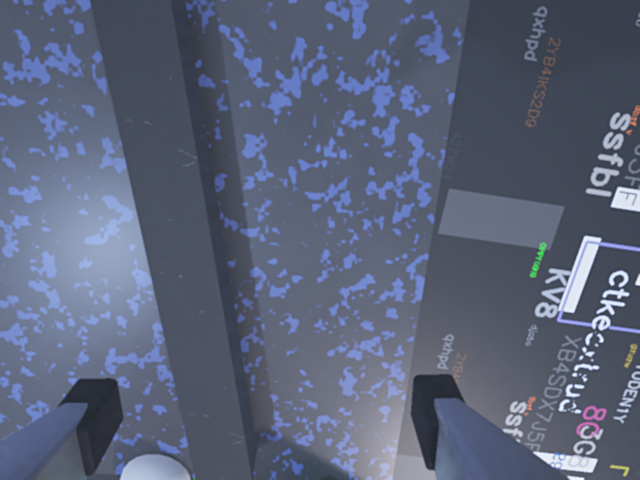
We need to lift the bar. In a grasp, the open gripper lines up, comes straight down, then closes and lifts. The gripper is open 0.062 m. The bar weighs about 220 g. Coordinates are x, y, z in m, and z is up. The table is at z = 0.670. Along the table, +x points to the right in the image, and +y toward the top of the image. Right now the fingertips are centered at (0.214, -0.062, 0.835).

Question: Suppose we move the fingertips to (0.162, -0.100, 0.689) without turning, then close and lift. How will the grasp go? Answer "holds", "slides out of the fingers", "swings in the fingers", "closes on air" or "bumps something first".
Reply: holds

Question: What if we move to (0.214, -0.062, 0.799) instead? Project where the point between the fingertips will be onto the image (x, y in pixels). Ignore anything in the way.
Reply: (278, 317)

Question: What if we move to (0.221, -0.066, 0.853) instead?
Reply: (302, 479)
